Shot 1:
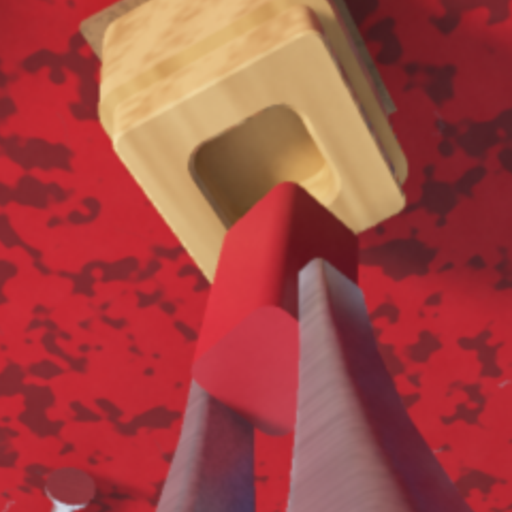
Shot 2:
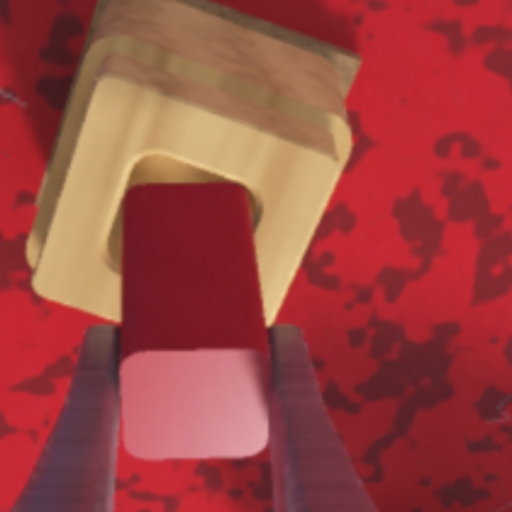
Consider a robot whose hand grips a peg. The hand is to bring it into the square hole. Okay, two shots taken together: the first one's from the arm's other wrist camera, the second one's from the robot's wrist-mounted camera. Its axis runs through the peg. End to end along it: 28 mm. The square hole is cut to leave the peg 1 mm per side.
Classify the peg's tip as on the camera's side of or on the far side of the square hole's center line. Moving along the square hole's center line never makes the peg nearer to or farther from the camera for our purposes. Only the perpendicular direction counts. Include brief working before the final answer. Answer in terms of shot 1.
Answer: Shot 1: tip at [290, 243], square hole at [265, 175]
Shot 2: tip at [185, 236], square hole at [180, 228]
Let g be the gap along the axis, d the offset away from shot 1's camera, and s the offset to the right in shot 1
s ≈ 1.5 mm
In shot 1 it looks 9.0 mm out along the axis: 0.51 g + 0.86 d - 0.01 s = 9.0
In shot 2 it looks 0.7 mm out along the axis: 0.42 g - 0.78 d - 0.46 s = 0.7
Solving: g = 10.8 mm, d = 4.1 mm
Final answer: far side
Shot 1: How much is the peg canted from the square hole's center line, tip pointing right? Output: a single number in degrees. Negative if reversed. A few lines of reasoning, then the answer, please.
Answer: Tip at [290, 243]
20 mm back along its center line: [278, 333]
If it were straight, that would be at [311, 341]
The difference has a component of 30.8 px left
At about 8.86 px/mm, that's 30.8 / 8.86 = 3.5 mm
Its back end leans asin(3.5 / 20) = 10° that way, so its tip points right
Final answer: 10
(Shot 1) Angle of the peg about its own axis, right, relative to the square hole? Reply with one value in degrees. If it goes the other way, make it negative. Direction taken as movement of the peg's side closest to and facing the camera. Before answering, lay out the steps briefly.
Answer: Across its tip, its midline runs from [251, 209] to [329, 276]
Matched to the square hole, that would run from [265, 199] to [314, 284]
So it's rolled about 20° left
Final answer: -20
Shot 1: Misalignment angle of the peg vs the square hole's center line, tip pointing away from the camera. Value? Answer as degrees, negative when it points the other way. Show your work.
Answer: Tip at [290, 243]
20 mm back along its center line: [278, 333]
If it were straight, that would be at [311, 341]
The difference has a component of 12.5 px towards the camera
At about 6.81 px/mm, that's 12.5 / 6.81 = 1.8 mm
Its back end leans asin(1.8 / 20) = 5° that way, so its tip points away from the camera
Final answer: 5
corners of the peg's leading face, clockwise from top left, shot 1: [215, 242], [288, 173], [367, 243], [293, 306]
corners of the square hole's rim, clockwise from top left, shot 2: [138, 148], [264, 193], [218, 303], [98, 262]
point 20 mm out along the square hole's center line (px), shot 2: [170, 306]
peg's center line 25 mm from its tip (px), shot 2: [194, 388]
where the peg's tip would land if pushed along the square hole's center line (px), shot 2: [190, 197]
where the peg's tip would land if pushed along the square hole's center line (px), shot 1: [281, 198]
